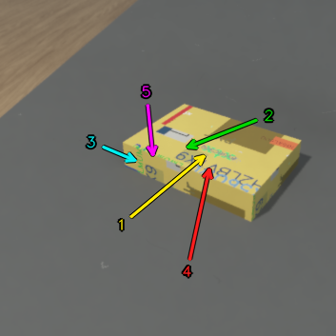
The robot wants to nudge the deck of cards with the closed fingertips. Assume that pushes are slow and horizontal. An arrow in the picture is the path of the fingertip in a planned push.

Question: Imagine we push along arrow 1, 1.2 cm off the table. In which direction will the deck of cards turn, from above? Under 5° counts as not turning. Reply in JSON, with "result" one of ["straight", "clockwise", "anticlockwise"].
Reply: {"result": "straight"}
